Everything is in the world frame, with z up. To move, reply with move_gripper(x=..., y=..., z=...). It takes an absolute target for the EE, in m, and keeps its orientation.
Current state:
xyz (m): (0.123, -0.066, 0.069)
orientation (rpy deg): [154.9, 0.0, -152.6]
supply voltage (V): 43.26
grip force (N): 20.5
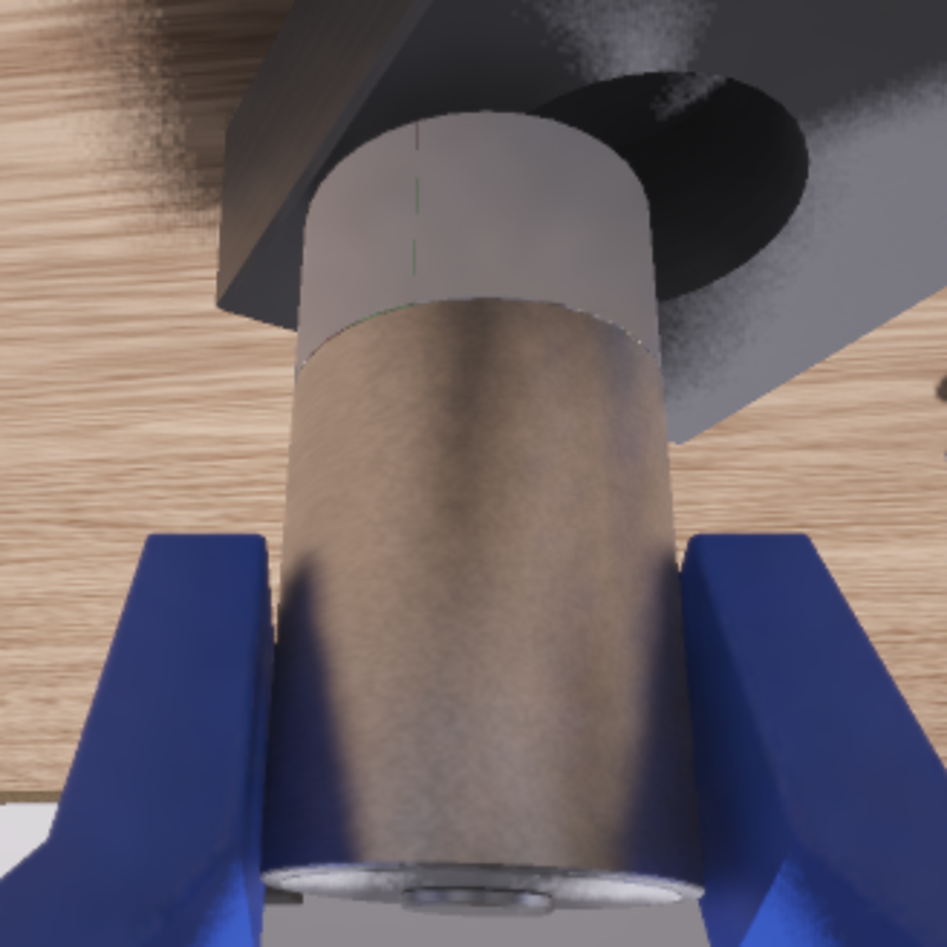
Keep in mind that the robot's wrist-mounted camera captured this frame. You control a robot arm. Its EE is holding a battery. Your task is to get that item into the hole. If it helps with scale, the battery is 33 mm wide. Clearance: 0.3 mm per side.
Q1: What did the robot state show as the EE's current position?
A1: (0.123, -0.066, 0.069)
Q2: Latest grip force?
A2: 20.5 N
